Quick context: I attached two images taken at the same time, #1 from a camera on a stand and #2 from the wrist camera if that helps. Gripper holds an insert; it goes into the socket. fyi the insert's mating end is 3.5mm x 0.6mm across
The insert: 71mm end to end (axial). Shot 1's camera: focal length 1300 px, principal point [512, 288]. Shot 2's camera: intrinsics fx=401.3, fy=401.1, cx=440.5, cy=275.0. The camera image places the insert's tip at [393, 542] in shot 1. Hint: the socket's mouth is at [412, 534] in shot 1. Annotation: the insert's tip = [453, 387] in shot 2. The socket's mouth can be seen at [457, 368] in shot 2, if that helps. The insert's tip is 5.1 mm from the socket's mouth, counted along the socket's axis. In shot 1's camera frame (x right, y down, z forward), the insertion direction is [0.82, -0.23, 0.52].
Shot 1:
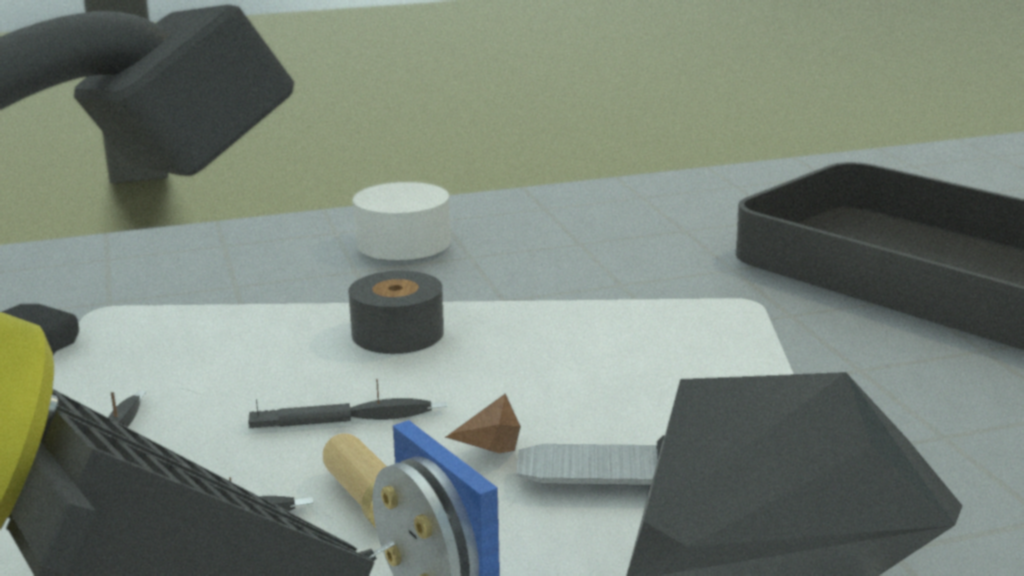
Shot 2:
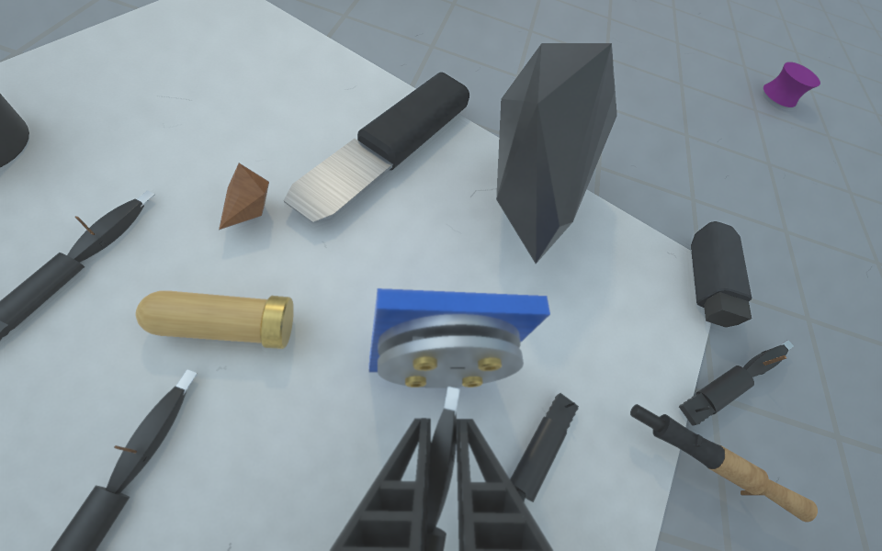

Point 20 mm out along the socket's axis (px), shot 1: [344, 560]
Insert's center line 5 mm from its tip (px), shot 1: [376, 552]
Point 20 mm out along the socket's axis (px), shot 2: [463, 446]
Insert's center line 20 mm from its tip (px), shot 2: [439, 466]
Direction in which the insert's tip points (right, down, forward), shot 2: [0.19, -0.96, 0.21]
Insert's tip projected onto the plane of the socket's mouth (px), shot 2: [452, 369]
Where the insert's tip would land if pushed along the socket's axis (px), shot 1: [410, 536]
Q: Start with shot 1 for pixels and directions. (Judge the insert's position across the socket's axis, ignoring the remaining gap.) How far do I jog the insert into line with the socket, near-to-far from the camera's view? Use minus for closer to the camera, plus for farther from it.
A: -2 mm
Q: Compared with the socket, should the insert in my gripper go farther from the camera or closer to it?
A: It should go closer to the camera.
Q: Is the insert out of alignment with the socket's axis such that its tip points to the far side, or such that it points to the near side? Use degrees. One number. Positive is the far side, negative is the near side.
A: -20
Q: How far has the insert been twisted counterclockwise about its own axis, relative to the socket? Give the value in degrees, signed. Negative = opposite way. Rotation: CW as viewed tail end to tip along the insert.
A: 27
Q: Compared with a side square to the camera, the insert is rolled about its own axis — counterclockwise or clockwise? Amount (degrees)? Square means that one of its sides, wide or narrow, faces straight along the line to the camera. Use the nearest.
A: Unclear from this view: probably between 41° clockwise and 7° clockwise. I'd look again from closer, or from another side.
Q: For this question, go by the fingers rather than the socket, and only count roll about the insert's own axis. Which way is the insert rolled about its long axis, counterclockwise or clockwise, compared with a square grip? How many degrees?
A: Counterclockwise, 17°
